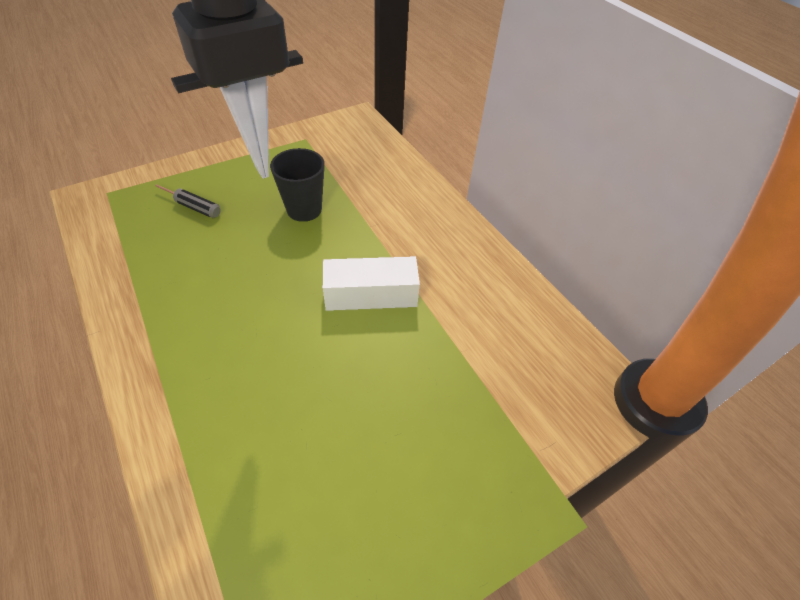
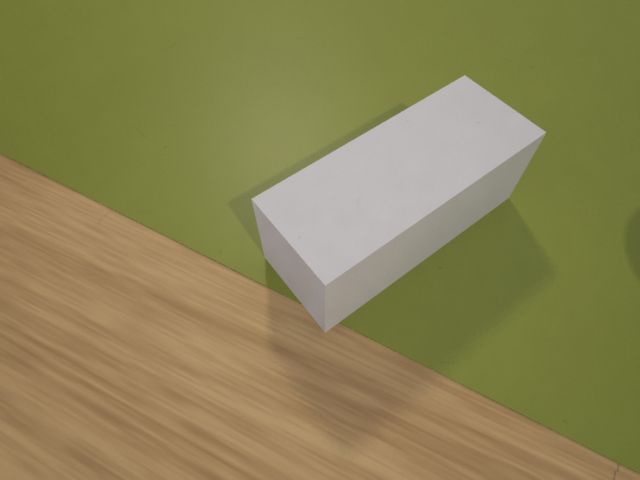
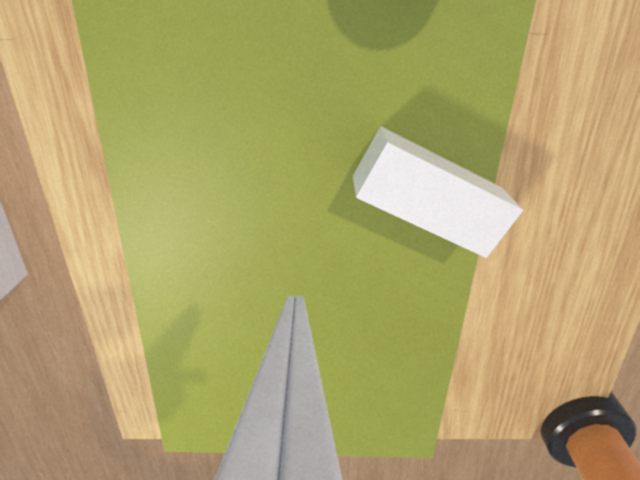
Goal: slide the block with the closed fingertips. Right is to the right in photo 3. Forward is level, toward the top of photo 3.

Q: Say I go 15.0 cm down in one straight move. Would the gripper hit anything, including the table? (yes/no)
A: no
